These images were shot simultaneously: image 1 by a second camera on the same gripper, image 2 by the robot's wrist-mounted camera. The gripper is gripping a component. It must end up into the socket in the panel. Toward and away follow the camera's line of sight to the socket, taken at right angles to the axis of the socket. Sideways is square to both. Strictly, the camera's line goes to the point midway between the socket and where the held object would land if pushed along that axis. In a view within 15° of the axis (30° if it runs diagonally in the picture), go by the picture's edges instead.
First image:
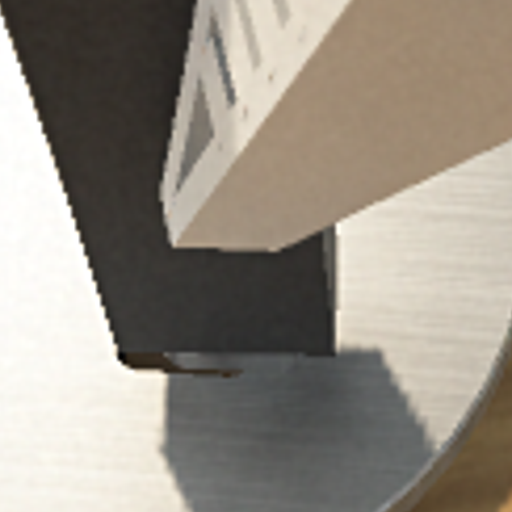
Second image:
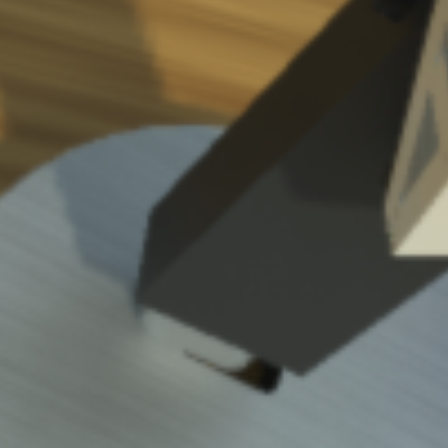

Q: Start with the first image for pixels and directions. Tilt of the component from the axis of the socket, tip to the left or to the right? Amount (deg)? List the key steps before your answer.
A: Tip at (235, 334)
30 mm back along its center line: (188, 116)
If it were straight, that would be at (188, 116)
The difference has a component of 0.0 px to the left
At about 14.04 px/mm, that's 0.0 / 14.04 = 0.0 mm
Its back end leans asin(0.0 / 30) = 0° that way
Final answer: 0°
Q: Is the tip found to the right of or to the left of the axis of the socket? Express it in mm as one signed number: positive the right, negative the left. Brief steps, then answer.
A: Tip at (235, 334), socket at (186, 334)
Gap along the axis ≈ 0.1 mm
Pushed straight in, it lands at (235, 335)
Its miss has a component of 47.6 px to the right
Scale that way ≈ 11.56 px/mm
Offset = 47.6 / 11.56 = 4.1 mm
Final answer: 4.1
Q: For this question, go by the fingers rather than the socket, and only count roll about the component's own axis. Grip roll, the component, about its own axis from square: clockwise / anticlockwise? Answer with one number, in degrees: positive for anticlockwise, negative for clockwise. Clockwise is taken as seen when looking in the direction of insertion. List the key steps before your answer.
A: Across its tip, its midline runs from (171, 333) to (300, 335)
Square in the fingers, that would run from (171, 346) to (299, 323)
So it's rolled about 13° clockwise
Final answer: -13
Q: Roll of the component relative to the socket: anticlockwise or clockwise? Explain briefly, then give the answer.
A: Across its tip, its midline runs from (171, 333) to (300, 335)
Matched to the socket, that would run from (171, 330) to (300, 339)
So it's rolled about 3° anticlockwise
Final answer: anticlockwise
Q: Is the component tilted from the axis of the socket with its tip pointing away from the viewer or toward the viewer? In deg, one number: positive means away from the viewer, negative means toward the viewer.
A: 0
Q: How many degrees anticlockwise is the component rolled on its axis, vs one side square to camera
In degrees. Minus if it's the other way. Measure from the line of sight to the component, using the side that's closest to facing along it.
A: -13
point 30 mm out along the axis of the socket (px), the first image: (129, 118)
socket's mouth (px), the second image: (230, 341)
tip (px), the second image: (193, 322)
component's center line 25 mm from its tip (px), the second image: (362, 174)
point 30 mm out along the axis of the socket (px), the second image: (447, 162)
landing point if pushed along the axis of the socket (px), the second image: (193, 323)
